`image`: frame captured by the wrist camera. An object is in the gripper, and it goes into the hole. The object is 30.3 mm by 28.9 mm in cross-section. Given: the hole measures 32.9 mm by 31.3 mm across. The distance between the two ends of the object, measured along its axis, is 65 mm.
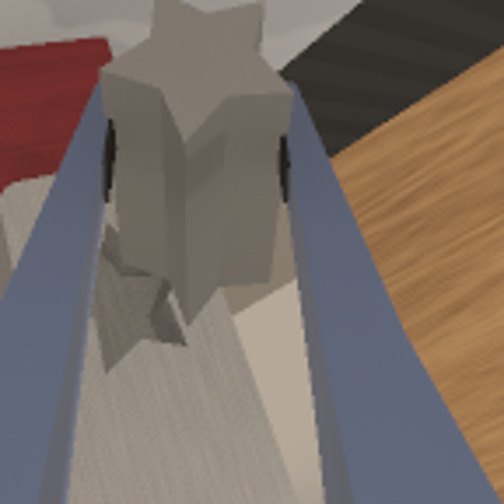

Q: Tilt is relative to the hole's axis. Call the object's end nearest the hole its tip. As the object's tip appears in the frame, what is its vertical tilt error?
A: Tip tilted down
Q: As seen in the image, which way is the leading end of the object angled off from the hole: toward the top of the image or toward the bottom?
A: bottom
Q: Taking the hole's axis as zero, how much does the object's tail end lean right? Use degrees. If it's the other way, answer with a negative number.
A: -21.1
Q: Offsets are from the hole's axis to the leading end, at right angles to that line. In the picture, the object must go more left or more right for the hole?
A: More left
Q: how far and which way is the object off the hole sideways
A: 6.3 mm right
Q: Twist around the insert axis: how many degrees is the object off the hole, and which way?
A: 5.6°, counterclockwise
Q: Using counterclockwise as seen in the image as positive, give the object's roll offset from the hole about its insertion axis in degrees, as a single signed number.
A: 5.6
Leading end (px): x=198, y=249
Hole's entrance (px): x=128, y=295
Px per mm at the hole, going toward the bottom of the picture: 4.6
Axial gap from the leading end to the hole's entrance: 27.9 mm
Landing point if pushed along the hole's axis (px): x=154, y=295
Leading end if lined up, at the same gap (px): x=170, y=248
